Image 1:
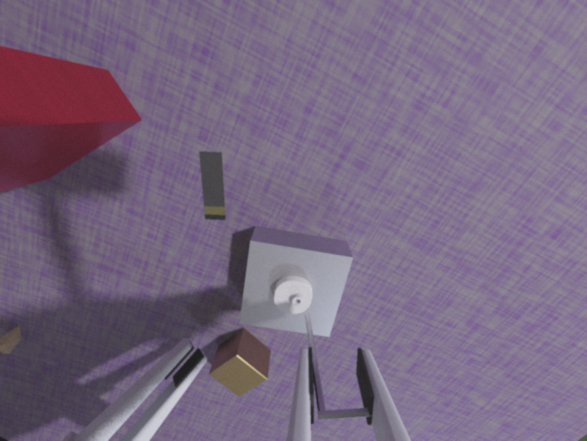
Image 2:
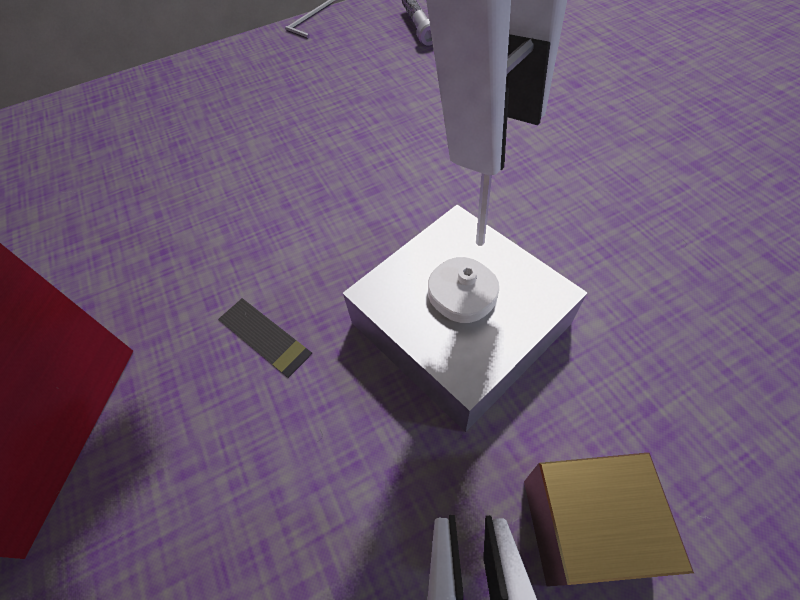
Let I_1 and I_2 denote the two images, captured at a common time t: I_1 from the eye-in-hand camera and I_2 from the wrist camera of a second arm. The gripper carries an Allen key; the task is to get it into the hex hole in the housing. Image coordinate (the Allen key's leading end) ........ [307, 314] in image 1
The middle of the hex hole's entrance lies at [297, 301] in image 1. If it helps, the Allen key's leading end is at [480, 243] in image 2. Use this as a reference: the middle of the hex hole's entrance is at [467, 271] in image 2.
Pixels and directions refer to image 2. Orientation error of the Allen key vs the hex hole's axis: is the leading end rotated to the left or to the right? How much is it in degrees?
right, 1.3 degrees
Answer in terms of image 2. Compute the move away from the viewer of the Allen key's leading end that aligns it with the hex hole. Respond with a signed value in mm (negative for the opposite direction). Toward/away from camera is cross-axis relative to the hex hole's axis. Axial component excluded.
-4.9
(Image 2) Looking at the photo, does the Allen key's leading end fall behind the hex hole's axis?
yes
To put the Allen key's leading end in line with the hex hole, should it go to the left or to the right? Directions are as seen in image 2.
left
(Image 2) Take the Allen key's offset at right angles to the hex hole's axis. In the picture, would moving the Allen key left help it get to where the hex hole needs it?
Yes
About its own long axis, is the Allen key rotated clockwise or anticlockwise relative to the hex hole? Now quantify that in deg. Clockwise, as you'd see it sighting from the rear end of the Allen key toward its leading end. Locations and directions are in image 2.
Unclear from this view: somewhere between 1.0 degrees clockwise and 32.0 degrees anticlockwise. I'd look again from closer, or from another side.
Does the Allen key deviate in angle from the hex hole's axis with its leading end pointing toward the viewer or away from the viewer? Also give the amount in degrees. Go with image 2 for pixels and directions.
toward, 4.6 degrees
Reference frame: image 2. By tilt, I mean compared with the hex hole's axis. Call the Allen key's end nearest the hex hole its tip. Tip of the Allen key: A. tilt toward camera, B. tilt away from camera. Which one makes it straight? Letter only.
B
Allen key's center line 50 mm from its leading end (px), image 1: [318, 388]
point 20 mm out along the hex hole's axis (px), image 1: [297, 323]
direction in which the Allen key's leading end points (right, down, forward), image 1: [-0.05, -0.32, 0.95]
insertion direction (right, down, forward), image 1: [0.01, -0.37, 0.93]
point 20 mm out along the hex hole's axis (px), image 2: [471, 237]
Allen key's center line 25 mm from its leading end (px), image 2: [485, 188]
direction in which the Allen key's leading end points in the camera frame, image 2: [0.07, 0.61, 0.79]
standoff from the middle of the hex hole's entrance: 11.7 mm
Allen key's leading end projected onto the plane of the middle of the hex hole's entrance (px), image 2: [477, 262]
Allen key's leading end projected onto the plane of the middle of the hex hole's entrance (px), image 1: [306, 302]
